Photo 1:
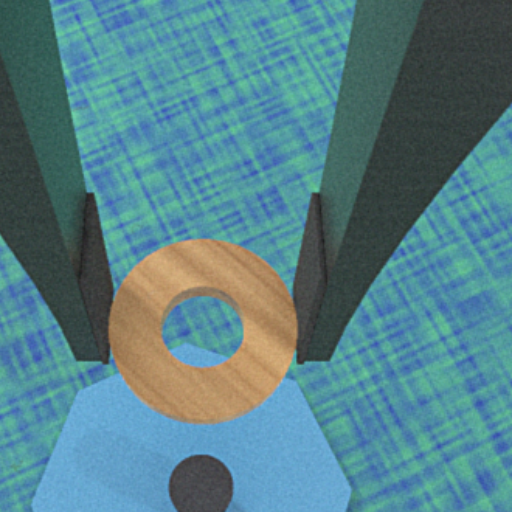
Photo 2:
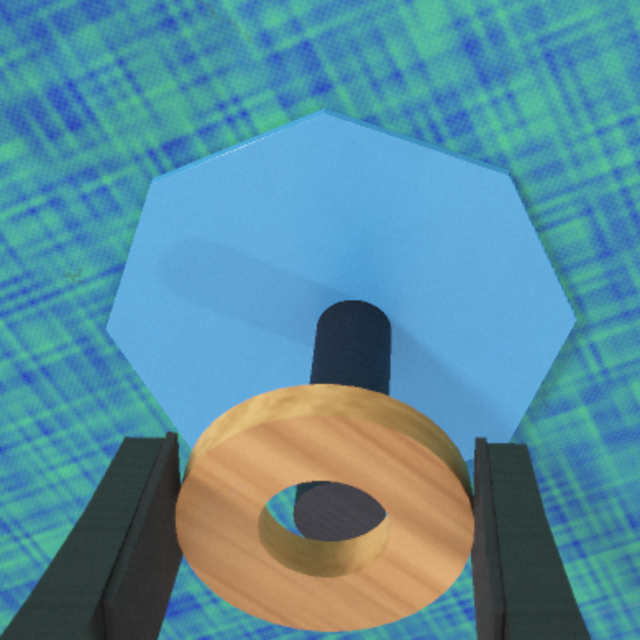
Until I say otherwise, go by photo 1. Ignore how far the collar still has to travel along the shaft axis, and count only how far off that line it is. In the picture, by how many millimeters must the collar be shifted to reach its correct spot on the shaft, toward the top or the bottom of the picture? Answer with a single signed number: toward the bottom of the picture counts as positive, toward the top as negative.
+26.7 mm
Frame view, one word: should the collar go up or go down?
down
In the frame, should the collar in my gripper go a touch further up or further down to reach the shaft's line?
down
